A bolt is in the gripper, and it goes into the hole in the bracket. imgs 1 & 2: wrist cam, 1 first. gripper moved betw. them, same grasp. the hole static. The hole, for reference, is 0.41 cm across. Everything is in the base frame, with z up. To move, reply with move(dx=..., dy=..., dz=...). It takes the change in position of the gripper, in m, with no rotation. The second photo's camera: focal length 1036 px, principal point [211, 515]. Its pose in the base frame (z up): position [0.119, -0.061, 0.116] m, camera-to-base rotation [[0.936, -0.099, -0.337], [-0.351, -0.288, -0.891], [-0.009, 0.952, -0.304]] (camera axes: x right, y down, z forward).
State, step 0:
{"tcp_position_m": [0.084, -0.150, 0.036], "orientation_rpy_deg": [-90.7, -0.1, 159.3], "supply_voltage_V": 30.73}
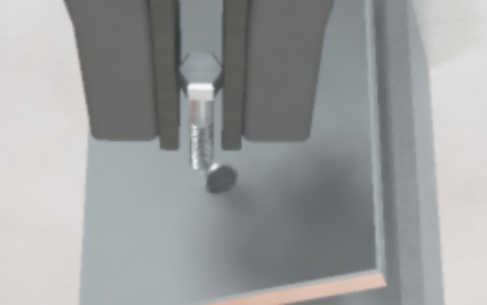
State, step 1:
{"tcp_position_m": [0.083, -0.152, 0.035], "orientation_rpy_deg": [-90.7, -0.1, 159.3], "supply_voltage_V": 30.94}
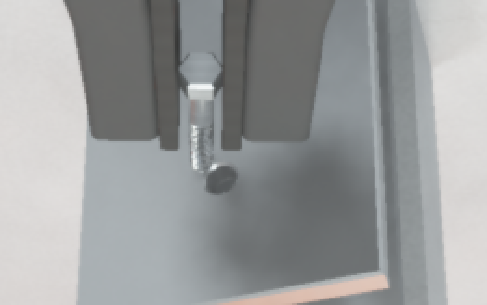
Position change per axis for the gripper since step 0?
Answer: [-0.001, -0.002, -0.001]

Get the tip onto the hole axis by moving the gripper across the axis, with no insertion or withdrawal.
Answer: move(dx=0.002, dy=0.000, dz=0.002)
